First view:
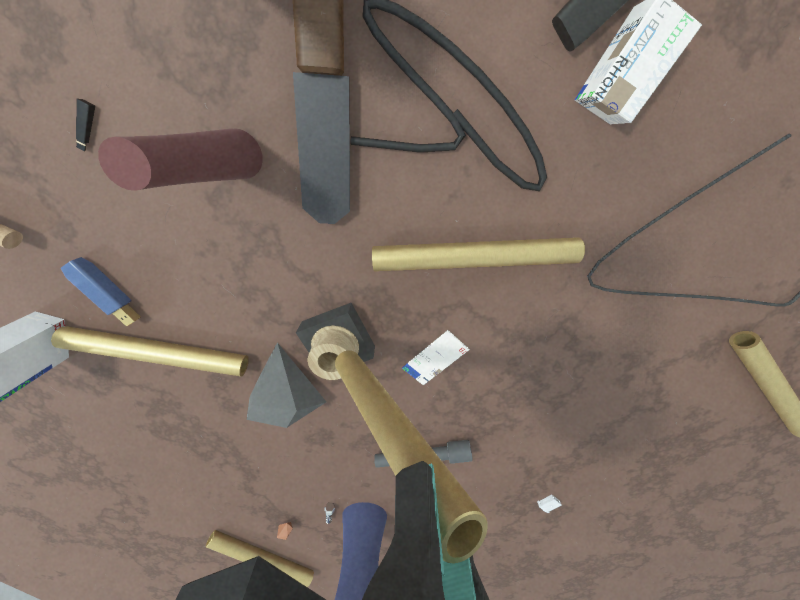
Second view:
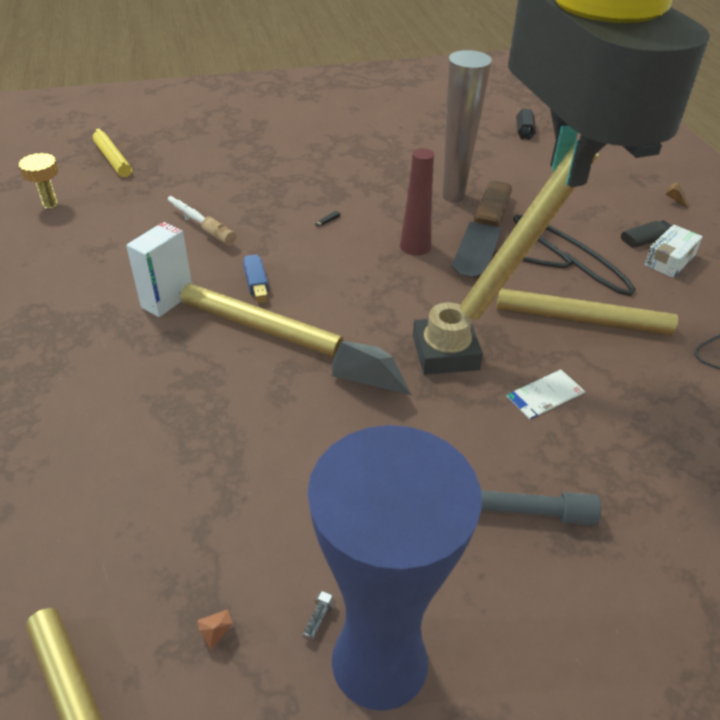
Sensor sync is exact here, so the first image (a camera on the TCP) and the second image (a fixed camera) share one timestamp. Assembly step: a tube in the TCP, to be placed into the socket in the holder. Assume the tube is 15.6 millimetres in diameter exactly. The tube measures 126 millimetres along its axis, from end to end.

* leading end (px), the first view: (347, 362)
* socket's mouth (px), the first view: (330, 362)
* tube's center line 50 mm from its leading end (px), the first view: (373, 400)
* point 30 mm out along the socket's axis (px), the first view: (319, 396)
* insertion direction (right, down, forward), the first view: [0.00, -0.45, 0.89]
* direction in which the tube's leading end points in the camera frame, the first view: [-0.39, -0.20, 0.90]
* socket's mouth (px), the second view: (450, 316)
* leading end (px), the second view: (469, 312)
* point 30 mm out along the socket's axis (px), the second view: (455, 280)
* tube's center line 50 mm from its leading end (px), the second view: (512, 252)
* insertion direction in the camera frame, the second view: [-0.02, 0.72, 0.69]
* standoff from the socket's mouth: 3.9 mm
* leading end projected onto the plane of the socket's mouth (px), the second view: (469, 316)
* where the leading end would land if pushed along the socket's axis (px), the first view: (348, 358)
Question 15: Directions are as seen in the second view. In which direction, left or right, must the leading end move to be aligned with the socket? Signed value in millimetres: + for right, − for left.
-12.1
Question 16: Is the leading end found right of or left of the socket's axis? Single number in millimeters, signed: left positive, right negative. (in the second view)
-12.1
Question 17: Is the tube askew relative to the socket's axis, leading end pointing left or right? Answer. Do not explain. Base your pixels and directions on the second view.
left
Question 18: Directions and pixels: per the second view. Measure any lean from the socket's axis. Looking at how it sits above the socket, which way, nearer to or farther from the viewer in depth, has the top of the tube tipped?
Away from the viewer
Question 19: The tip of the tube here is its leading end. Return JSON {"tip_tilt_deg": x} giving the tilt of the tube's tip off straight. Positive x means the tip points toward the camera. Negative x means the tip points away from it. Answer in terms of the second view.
{"tip_tilt_deg": 12}
